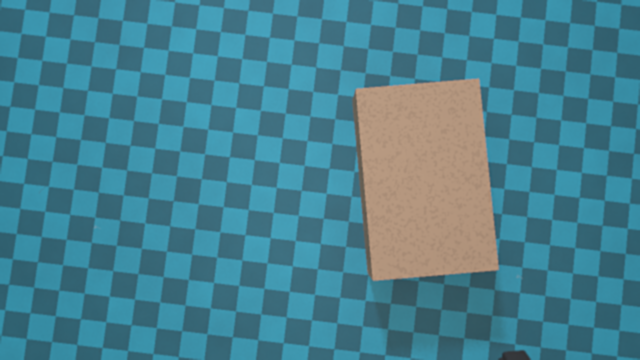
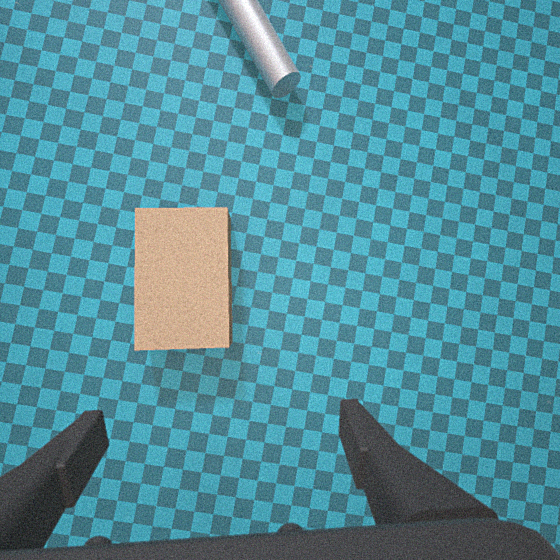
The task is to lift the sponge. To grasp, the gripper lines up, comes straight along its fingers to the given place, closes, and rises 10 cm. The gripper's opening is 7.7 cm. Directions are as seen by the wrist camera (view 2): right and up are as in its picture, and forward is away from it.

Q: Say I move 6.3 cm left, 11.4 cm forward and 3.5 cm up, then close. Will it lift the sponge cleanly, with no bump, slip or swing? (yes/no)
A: no

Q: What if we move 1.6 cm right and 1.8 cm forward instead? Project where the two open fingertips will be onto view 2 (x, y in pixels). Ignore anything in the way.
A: (174, 405) and (370, 397)

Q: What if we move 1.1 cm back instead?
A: (87, 444) and (345, 431)

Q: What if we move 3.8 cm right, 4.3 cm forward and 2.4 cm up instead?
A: (239, 333) and (401, 328)

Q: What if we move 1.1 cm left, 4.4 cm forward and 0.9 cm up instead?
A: (134, 365) and (298, 359)
